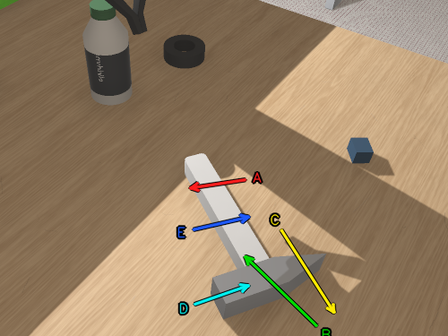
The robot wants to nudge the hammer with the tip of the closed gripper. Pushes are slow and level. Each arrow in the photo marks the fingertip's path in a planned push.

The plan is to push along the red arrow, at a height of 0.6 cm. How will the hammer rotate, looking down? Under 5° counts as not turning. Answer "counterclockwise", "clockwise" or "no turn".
counterclockwise
